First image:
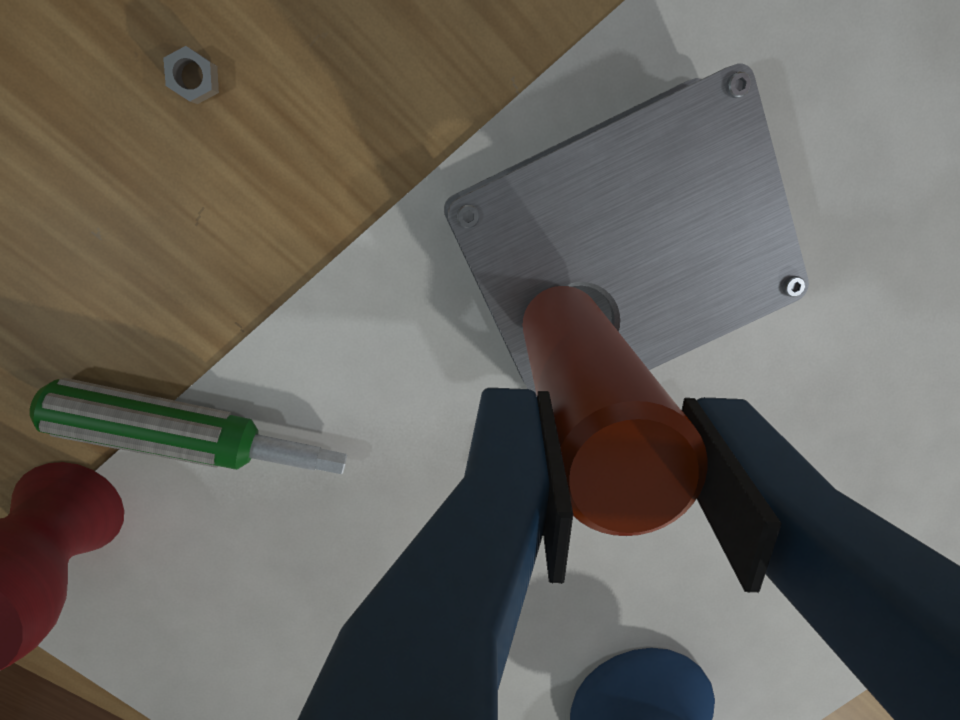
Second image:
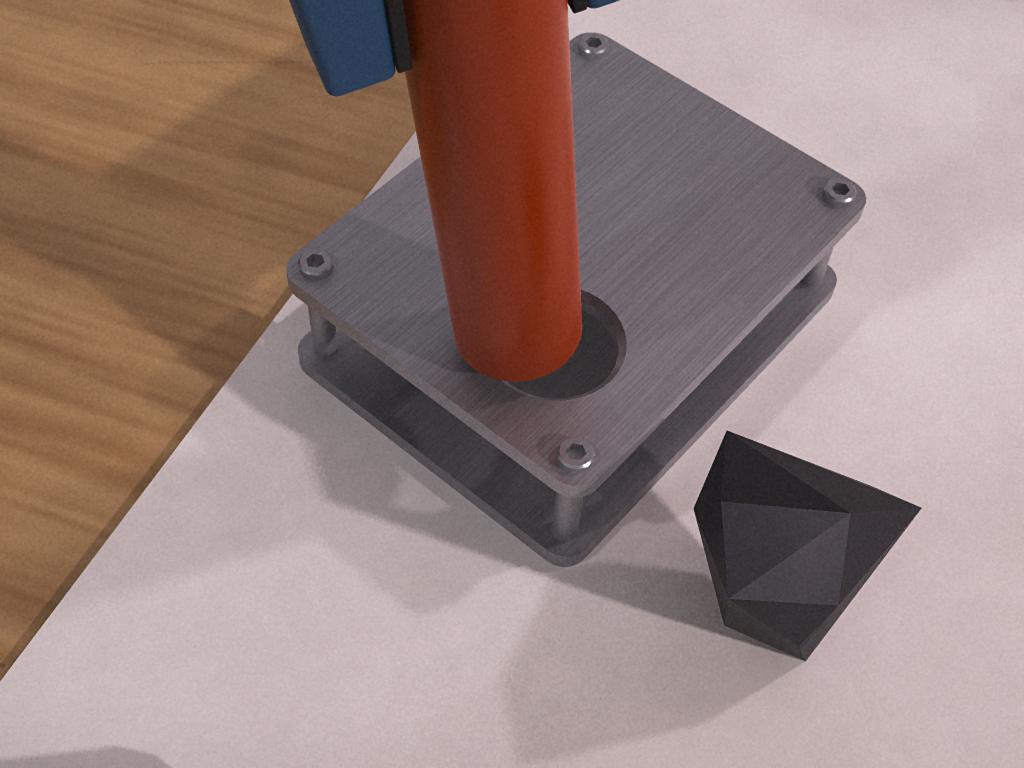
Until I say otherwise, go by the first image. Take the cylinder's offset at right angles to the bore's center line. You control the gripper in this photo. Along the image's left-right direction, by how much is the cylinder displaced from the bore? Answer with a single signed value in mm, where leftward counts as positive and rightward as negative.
+6.5 mm
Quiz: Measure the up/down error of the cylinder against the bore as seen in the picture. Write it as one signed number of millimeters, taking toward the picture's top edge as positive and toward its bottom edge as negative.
+1.8 mm
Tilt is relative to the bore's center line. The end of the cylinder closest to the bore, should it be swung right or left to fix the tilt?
It should be swung left.
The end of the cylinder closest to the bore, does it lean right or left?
It leans right.
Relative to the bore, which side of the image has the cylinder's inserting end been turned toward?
Right
